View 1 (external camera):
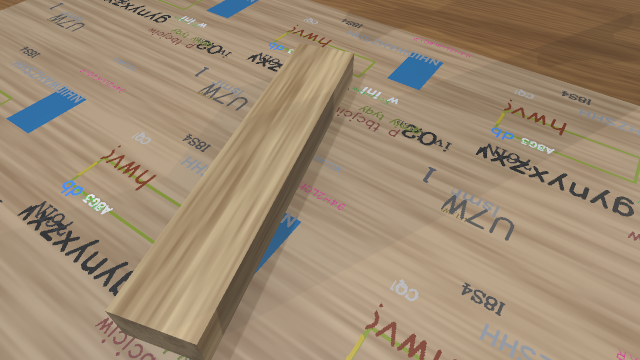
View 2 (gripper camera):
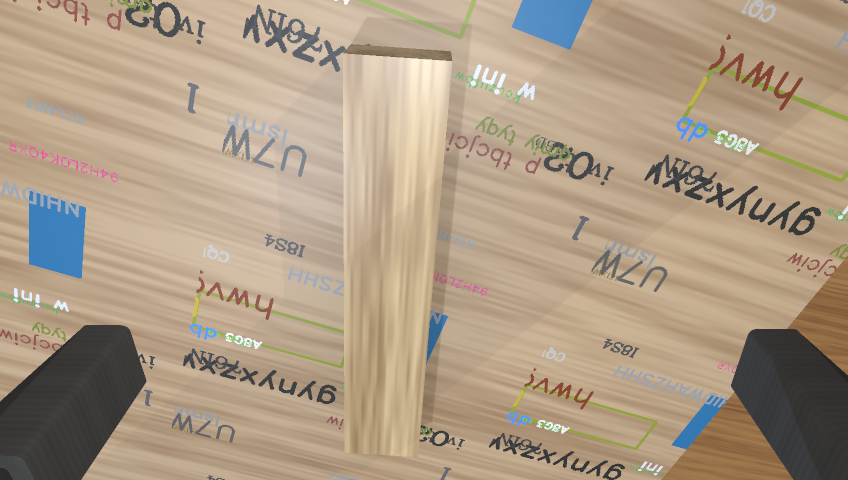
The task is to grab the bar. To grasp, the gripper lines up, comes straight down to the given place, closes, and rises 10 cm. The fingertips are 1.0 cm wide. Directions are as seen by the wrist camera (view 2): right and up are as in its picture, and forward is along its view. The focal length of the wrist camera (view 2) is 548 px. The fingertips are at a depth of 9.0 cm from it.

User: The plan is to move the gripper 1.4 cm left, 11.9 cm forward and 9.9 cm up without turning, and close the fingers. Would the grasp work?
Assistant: No

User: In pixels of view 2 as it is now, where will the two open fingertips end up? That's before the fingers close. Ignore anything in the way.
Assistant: (264, 32) and (521, 30)

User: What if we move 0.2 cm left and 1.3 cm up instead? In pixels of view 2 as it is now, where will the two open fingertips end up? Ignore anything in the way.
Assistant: (127, 274) and (725, 276)

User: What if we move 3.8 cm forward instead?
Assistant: (223, 320) and (643, 322)
